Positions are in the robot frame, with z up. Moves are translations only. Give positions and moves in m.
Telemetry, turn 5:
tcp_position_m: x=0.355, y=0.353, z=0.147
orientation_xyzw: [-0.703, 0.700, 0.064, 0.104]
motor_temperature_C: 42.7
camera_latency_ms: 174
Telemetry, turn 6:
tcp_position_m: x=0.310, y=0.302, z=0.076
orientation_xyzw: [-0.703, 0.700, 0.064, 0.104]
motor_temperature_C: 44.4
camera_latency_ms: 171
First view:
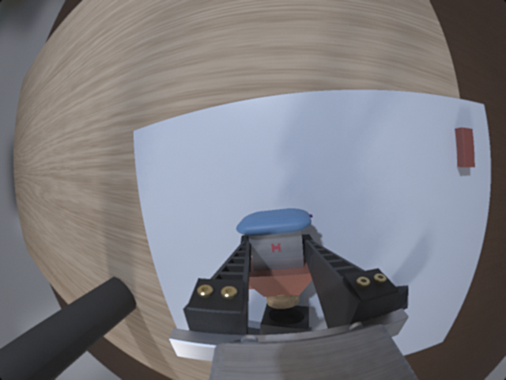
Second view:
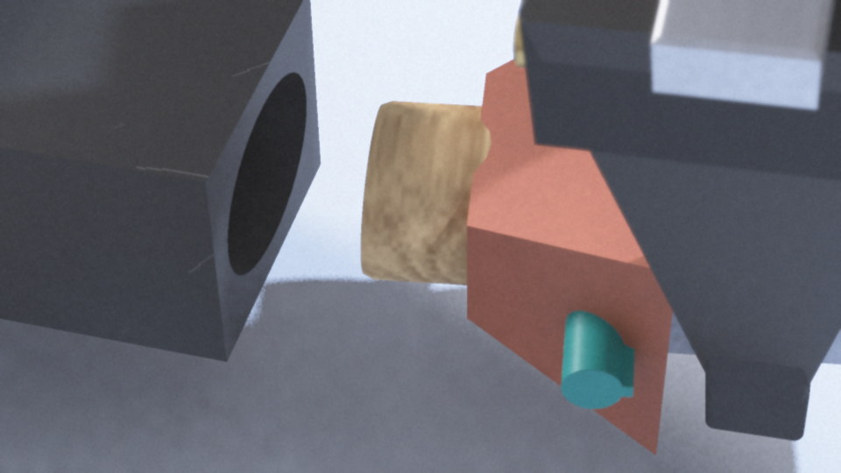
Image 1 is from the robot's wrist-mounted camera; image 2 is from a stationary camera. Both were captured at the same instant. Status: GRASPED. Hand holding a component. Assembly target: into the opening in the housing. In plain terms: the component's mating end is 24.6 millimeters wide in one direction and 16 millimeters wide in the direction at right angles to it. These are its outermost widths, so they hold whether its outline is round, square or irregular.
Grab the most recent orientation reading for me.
[-0.703, 0.700, 0.064, 0.104]
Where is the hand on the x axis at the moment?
0.310
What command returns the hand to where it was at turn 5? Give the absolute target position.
x=0.355, y=0.353, z=0.147
